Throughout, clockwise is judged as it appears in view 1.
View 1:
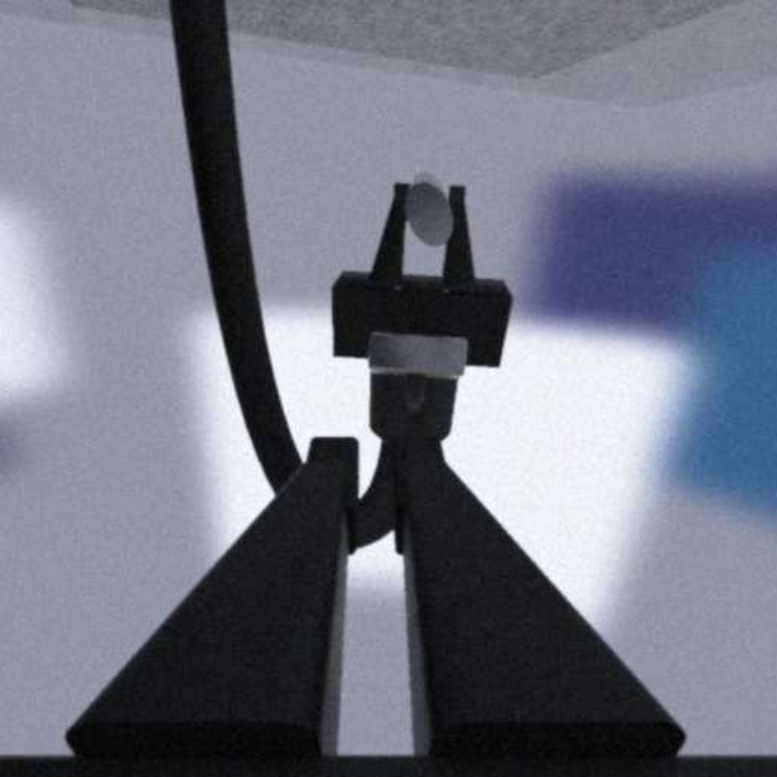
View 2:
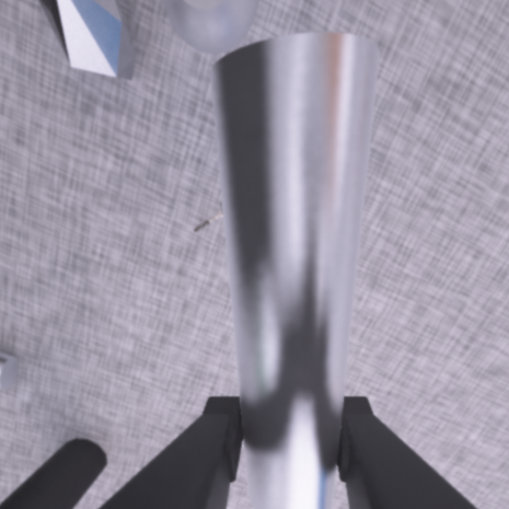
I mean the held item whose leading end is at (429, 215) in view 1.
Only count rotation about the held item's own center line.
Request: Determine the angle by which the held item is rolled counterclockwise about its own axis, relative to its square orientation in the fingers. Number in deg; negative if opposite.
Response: 30.3

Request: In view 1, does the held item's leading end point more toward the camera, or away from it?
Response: Toward

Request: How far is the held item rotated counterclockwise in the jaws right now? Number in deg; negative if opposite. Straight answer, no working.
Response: 30.3
